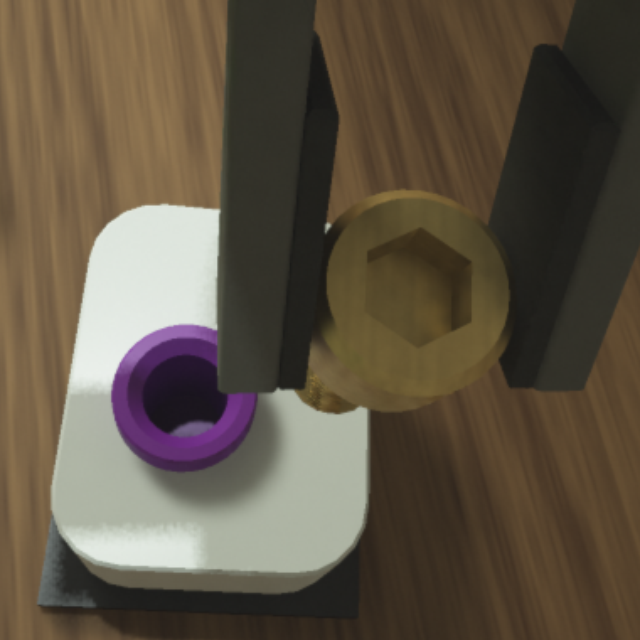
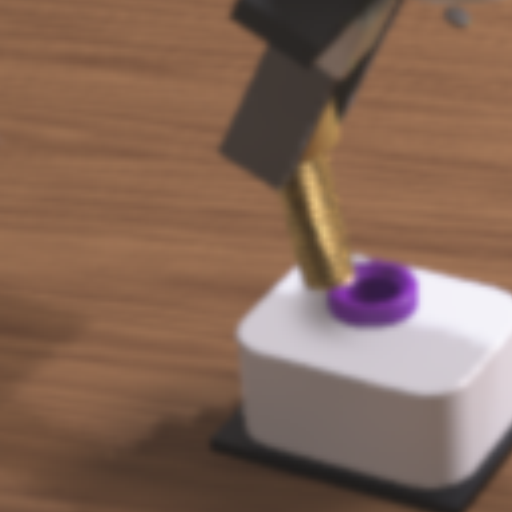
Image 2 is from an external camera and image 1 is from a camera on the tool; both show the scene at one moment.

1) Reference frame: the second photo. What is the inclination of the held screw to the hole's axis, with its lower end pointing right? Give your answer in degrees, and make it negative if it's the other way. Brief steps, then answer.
Lower end at (328, 278)
20 mm back along its center line: (308, 195)
If it were straight, that would be at (322, 196)
The difference has a component of 14.0 px left
At about 4.82 px/mm, that's 14.0 / 4.82 = 2.9 mm
Its back end leans asin(2.9 / 20) = 8° that way, so its lower end points right
So: +8

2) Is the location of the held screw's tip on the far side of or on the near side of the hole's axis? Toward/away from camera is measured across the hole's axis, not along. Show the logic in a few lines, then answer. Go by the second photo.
The second photo: lower end at (328, 278), hole at (372, 284)
The first photo: lower end at (332, 370), hole at (185, 391)
Let g be the gap along the axis, d the offset away from the second photo's camera, and s the offset to the right in the second photo
s ≈ -9.5 mm
In the second photo it looks 1.8 mm out along the axis: 0.85 g + 0.53 d + 0.01 s = 1.8
In the first photo it looks 19.2 mm across the axis (right is positive): -0.9 d - 0.43 s = 19.2
Solving: g = 12.7 mm, d = -16.8 mm
So: near side

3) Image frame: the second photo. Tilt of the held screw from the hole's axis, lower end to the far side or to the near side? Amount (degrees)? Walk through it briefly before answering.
If it were straight, the held screw would be seen about 58° from end-on
It's seen about 62° from end-on
Its back end leans 62 - 58 = 4° to the far side, so its lower end points to the near side
So: near side, 4°
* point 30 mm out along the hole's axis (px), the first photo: (186, 312)
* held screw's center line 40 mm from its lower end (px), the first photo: (407, 297)
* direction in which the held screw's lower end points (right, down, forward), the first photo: [-0.17, 0.29, 0.94]
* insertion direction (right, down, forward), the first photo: [-0.15, 0.43, 0.89]
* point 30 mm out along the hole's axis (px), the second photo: (365, 166)
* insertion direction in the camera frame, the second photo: [0.00, 0.80, 0.60]
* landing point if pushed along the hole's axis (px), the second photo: (332, 327)
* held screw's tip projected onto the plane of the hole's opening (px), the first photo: (319, 397)
